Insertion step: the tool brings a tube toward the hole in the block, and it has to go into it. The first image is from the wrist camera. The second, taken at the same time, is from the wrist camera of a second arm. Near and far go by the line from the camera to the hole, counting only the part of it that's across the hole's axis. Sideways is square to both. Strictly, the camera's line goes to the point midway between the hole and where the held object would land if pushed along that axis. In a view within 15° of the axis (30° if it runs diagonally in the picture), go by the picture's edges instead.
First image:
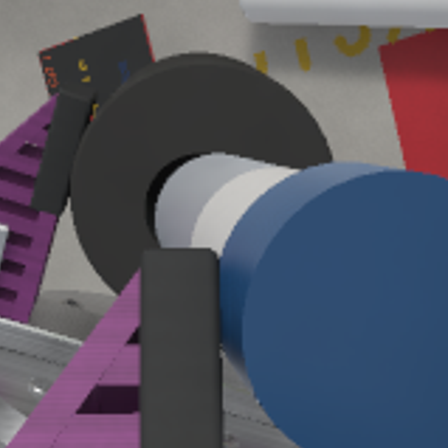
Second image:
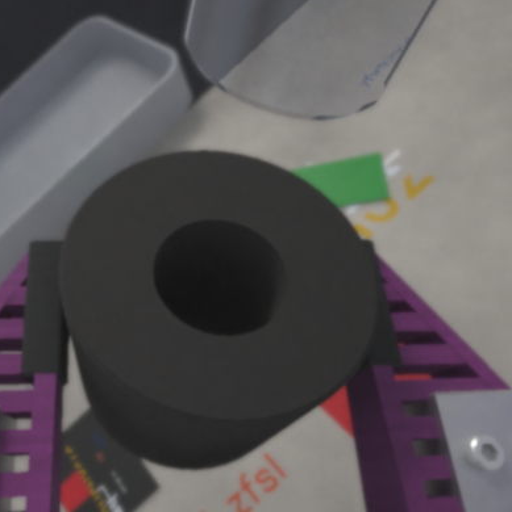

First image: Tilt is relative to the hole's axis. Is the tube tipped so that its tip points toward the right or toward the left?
Its tip points toward the left.

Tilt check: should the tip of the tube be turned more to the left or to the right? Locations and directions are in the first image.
right

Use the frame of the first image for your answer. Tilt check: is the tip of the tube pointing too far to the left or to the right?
left

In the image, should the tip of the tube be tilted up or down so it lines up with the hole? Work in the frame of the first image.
up

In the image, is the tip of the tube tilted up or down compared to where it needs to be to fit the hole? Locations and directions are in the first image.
down

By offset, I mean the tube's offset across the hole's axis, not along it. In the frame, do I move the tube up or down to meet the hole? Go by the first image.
down

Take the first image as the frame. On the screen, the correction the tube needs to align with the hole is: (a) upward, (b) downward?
(b) downward

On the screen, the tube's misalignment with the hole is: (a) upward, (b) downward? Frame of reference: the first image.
(a) upward

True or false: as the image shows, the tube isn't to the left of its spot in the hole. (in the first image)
True

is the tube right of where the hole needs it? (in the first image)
yes

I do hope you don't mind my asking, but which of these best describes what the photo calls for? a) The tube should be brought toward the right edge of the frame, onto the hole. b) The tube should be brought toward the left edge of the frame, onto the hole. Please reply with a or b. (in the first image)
b
